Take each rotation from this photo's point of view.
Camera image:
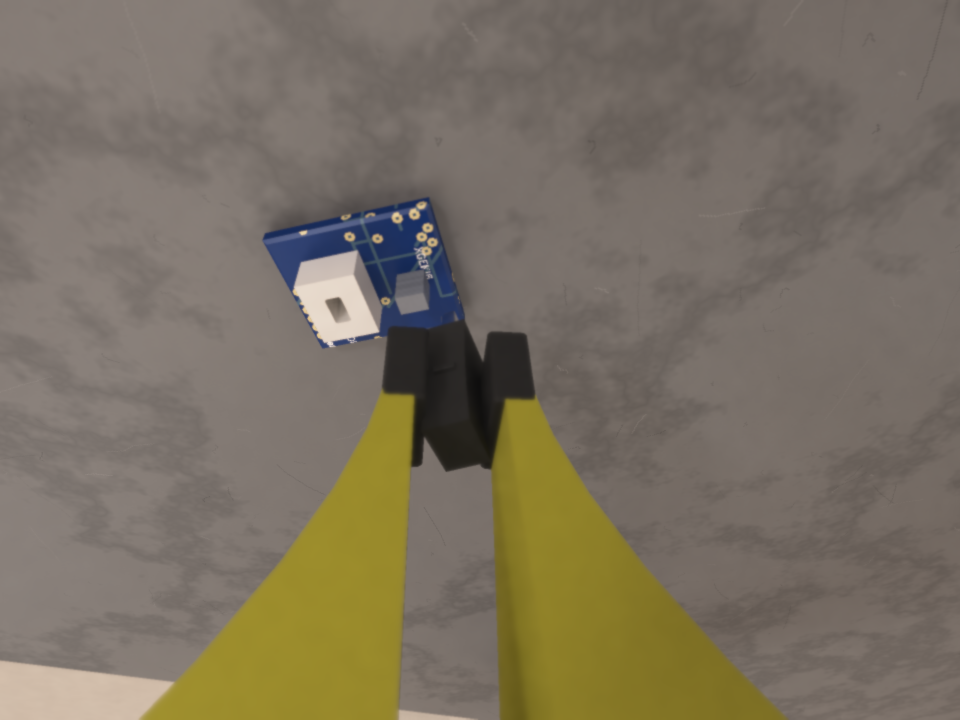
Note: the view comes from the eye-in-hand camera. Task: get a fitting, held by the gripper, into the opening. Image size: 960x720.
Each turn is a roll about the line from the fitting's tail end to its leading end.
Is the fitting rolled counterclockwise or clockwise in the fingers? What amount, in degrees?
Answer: counterclockwise, 23.3 degrees
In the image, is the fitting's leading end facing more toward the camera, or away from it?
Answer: away
